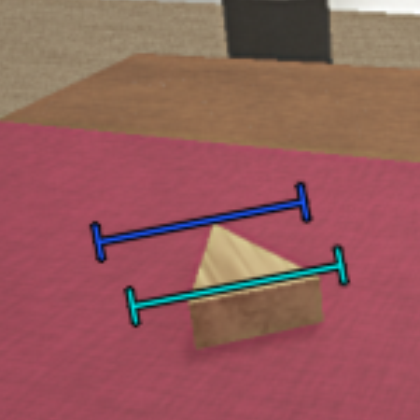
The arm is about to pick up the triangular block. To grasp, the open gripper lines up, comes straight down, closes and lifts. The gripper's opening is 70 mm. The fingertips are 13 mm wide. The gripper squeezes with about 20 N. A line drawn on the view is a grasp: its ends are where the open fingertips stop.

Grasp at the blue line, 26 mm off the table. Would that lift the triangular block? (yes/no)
no
